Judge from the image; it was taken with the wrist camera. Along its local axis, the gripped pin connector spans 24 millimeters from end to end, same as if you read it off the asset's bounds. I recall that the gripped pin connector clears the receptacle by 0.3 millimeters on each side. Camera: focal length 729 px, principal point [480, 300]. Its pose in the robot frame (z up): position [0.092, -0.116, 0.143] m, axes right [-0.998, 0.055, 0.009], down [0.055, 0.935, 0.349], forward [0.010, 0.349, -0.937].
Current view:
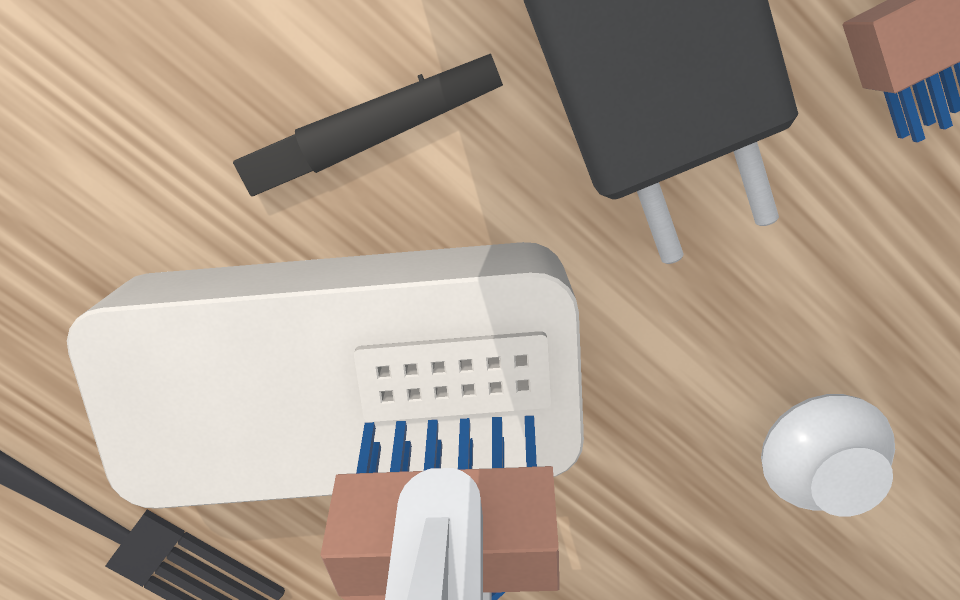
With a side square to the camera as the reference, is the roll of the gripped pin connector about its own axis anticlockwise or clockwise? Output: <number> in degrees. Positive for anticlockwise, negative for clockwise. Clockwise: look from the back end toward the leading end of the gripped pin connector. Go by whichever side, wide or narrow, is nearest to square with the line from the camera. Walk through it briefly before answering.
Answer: Across its leading end, its midline runs from [368, 435] to [534, 428]
Square to the camera, that would run from [367, 427] to [534, 436]
So it's rolled about 8° anticlockwise
Answer: +8
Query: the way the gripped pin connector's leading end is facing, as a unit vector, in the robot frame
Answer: [-0.04, -0.36, -0.93]
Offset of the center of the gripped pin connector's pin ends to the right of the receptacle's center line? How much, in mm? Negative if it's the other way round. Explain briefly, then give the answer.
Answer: Leading end at [451, 432], receptacle at [453, 379]
Gap along the axis ≈ 18.5 mm
Pushed straight in, it lands at [453, 380]
Its miss has a component of 0.1 px to the right
Scale that way ≈ 5.42 px/mm
Offset = 0.1 / 5.42 = 0.0 mm
Answer: 0.0
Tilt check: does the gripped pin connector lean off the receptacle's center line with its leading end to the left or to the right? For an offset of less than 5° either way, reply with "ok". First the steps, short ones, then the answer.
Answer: Leading end at [451, 432]
10 mm back along its center line: [448, 485]
If it were straight, that would be at [449, 467]
The difference has a component of 0.1 px to the left
At about 6.7 px/mm, that's 0.1 / 6.7 = 0.0 mm
Its back end leans asin(0.0 / 10) = 0° that way
Answer: ok
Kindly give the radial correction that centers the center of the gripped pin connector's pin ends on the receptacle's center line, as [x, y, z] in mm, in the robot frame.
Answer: [0.0, -0.1, 0.0]
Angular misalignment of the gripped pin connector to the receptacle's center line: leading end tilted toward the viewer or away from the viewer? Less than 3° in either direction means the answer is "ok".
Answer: toward
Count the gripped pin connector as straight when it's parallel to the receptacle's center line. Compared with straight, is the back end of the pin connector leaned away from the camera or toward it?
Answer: Away from the camera
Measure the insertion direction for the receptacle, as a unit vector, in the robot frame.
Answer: [0.00, 0.00, -1.00]
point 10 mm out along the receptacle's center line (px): [452, 405]
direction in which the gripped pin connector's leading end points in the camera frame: [0.01, -0.66, 0.75]
